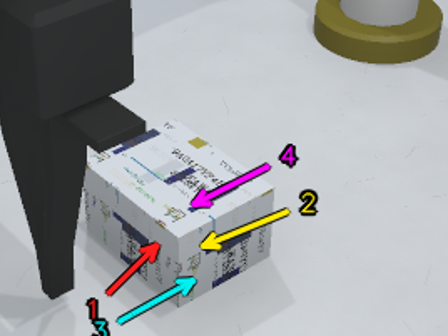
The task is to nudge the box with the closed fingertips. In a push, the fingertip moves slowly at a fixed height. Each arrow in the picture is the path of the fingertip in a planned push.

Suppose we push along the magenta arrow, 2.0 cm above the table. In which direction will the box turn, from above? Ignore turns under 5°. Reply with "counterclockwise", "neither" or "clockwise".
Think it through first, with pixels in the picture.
The push goes from (267, 166) to (194, 203).
In the picture, it goes mostly left.
The center of mass is at (176, 209).
The push's line passes through the center of mass.
Pushing left, through the center of mass, slides it with almost no turn.
Answer: neither
